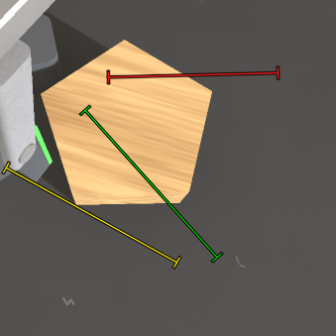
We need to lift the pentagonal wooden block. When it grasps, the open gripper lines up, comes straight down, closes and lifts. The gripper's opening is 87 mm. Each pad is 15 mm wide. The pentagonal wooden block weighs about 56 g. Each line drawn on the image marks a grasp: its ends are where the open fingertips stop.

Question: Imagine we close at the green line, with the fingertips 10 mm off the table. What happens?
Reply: A finger hits the pentagonal wooden block on the way in.
